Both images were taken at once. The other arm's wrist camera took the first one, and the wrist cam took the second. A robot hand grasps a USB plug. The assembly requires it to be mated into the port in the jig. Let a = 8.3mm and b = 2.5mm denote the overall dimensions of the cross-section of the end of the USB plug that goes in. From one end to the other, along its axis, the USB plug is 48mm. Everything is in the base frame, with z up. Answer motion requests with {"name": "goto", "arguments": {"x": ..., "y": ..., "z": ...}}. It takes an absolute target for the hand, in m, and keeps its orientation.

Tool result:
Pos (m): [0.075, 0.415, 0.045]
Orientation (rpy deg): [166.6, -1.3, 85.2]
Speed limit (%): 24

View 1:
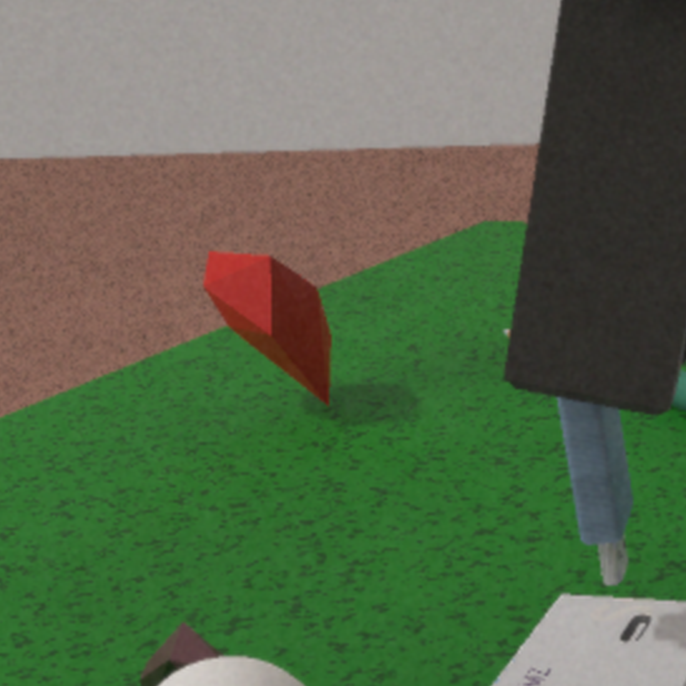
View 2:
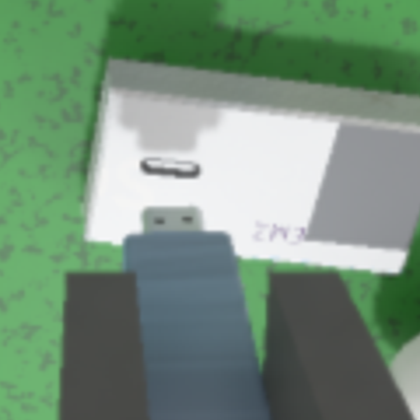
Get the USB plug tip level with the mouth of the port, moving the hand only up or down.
{"name": "goto", "arguments": {"x": 0.075, "y": 0.415, "z": 0.037}}
